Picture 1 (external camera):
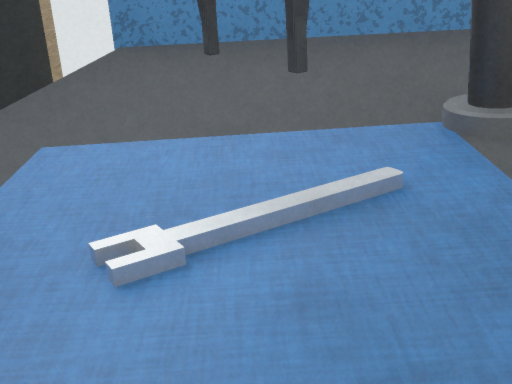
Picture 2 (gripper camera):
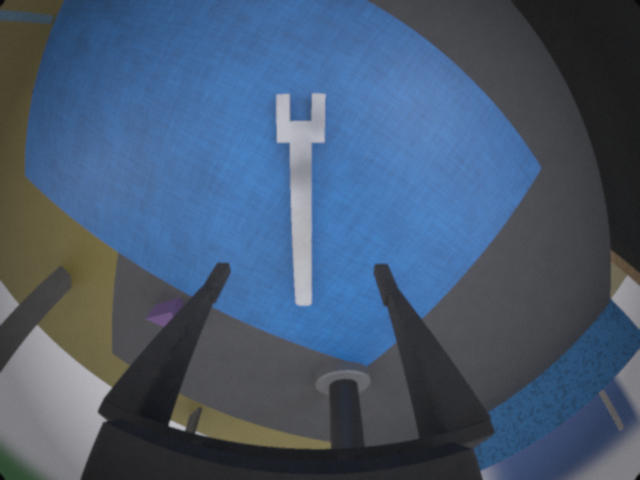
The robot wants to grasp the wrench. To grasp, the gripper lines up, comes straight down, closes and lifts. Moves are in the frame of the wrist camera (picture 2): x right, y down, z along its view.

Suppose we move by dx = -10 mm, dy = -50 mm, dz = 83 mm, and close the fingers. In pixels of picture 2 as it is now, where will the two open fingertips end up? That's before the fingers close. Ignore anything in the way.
(251, 204) and (343, 204)

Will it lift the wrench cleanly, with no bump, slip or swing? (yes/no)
yes

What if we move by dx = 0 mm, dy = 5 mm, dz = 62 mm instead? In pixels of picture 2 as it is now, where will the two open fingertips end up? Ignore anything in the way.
(255, 265) and (357, 266)

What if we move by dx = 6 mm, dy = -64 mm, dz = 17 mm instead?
(249, 171) and (375, 171)
